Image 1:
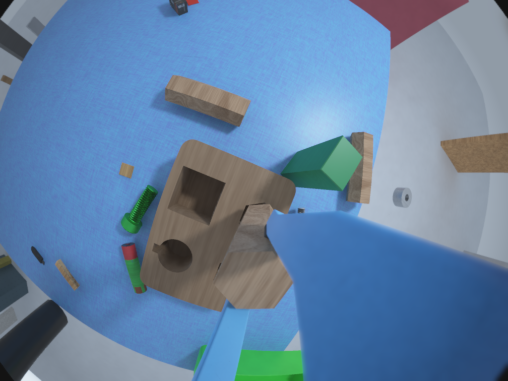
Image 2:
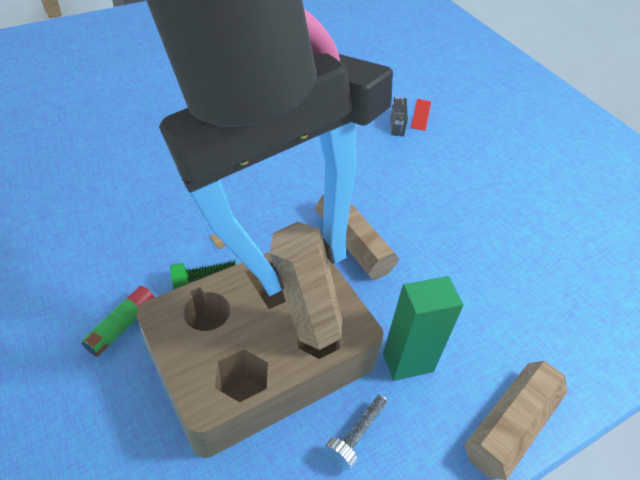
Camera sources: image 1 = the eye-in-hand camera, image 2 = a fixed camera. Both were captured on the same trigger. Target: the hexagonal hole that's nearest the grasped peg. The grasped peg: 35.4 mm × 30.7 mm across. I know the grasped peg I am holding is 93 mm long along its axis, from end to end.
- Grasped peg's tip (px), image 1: (260, 221)
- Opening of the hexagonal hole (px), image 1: (257, 220)
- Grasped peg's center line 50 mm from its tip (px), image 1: (257, 244)
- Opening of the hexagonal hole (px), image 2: (318, 337)
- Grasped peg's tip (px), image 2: (320, 329)
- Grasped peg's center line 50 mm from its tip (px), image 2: (308, 285)
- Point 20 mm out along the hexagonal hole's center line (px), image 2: (320, 323)
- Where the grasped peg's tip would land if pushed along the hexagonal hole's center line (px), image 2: (319, 337)
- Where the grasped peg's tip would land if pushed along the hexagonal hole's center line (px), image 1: (258, 219)
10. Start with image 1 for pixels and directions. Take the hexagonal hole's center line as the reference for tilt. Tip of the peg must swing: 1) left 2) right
1
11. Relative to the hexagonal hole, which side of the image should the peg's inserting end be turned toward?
Left
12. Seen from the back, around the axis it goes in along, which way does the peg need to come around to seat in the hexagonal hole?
Counterclockwise
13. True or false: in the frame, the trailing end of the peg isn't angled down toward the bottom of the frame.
False
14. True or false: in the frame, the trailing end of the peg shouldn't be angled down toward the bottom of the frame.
True
